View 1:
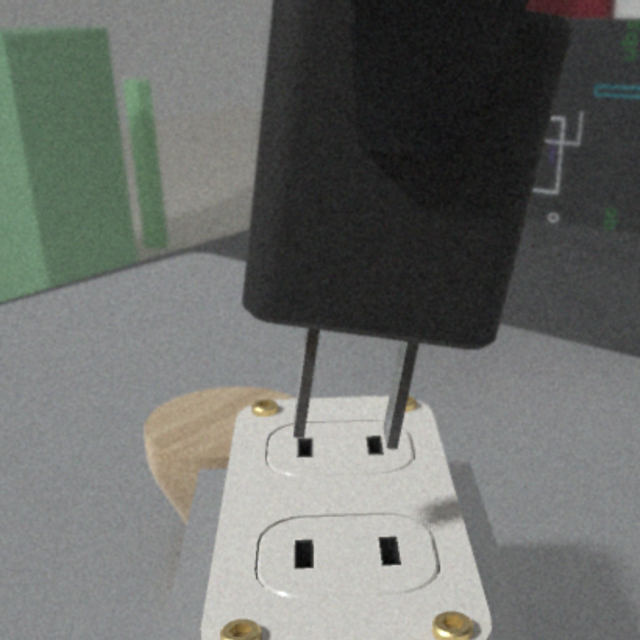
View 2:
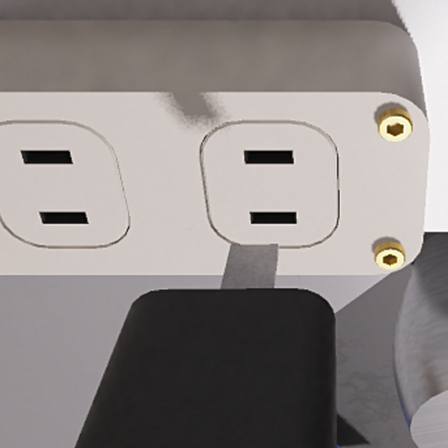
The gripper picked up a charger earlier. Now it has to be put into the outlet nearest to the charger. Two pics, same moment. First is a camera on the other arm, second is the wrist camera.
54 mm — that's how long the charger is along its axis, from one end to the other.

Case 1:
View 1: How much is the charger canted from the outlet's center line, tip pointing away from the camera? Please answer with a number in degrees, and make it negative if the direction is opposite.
0
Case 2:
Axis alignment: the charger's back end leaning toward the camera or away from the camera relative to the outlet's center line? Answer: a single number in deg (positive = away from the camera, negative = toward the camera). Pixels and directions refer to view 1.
0
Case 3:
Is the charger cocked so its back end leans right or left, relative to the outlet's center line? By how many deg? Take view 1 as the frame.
10° right
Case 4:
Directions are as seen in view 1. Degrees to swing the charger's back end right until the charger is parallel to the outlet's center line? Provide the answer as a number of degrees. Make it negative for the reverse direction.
-10
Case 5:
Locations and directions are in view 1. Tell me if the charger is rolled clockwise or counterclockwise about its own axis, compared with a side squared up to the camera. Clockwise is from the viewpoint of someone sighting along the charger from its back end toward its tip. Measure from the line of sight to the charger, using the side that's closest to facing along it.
counterclockwise
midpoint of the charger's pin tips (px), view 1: [344, 434]
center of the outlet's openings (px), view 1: [346, 552]
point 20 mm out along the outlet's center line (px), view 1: [344, 431]
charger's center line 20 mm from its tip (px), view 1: [368, 295]
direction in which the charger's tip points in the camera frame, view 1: [-0.15, 0.86, 0.48]
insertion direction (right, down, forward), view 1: [0.02, 0.88, 0.48]
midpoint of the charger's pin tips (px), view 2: [257, 286]
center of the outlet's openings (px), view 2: [271, 188]
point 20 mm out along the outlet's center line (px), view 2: [257, 289]
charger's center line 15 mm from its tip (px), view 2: [243, 372]
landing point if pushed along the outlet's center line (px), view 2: [271, 188]
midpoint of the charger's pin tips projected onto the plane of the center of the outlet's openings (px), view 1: [346, 552]
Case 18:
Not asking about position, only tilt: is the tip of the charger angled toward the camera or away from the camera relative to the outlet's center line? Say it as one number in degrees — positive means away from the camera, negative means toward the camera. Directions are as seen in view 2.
10
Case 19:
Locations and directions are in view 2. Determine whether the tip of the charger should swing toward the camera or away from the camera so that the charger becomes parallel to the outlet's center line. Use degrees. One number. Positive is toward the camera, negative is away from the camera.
10
